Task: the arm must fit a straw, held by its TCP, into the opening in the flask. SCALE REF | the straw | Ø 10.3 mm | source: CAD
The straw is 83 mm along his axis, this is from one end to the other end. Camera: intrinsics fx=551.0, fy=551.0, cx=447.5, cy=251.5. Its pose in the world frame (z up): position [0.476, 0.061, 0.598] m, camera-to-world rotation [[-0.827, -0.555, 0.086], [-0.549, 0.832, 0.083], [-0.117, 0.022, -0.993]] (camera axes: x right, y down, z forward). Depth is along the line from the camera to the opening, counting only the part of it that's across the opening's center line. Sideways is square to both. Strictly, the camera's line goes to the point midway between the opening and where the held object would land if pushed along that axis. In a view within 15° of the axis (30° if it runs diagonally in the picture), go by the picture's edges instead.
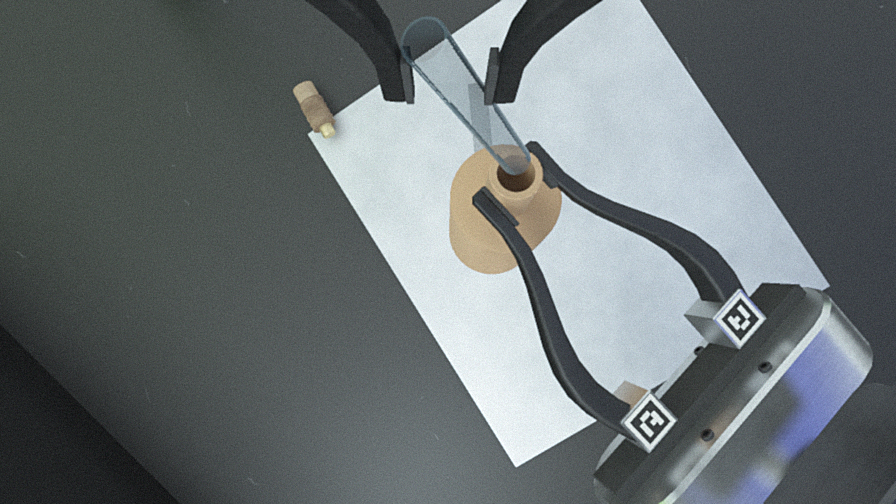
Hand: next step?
Tilt the straw's rear end 18° right and 9° away from the camera, pivoting on its tip. Shift the straw 1.8 mm right. Then push it straight in.
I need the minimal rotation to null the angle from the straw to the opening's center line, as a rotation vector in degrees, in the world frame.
[12, -16, -3]
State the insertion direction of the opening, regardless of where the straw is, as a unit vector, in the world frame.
[0.00, 0.22, -0.98]
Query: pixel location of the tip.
[516, 160]
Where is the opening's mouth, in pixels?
[516, 173]
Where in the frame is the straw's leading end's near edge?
[510, 174]
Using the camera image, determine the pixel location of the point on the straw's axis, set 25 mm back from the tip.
[497, 136]
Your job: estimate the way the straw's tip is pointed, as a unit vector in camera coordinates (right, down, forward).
[0.34, 0.13, 0.93]
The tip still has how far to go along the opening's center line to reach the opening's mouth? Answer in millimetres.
10.7 mm
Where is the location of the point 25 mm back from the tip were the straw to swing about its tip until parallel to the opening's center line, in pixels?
[526, 132]
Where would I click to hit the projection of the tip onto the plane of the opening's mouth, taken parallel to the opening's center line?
[512, 169]
